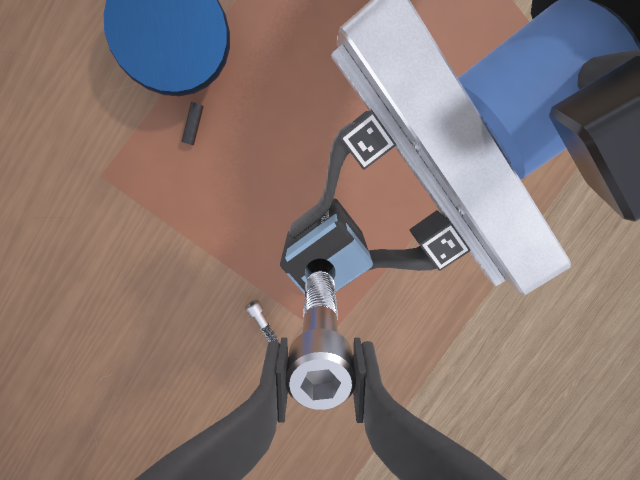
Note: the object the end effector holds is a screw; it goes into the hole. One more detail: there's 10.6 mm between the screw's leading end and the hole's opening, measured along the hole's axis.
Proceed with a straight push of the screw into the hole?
Yes. It's lined up and straight, so slide it straight in.
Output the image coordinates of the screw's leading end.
x=320, y=283
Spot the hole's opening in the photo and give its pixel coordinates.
x=320, y=272
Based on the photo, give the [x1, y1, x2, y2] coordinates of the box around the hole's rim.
[304, 258, 335, 286]
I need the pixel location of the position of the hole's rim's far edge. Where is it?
x=320, y=286
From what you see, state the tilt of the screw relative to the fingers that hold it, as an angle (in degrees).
0
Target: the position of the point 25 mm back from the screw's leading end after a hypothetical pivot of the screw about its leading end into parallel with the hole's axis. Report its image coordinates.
x=320, y=316
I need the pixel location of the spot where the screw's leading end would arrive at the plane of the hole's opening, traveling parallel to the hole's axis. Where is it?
x=320, y=272
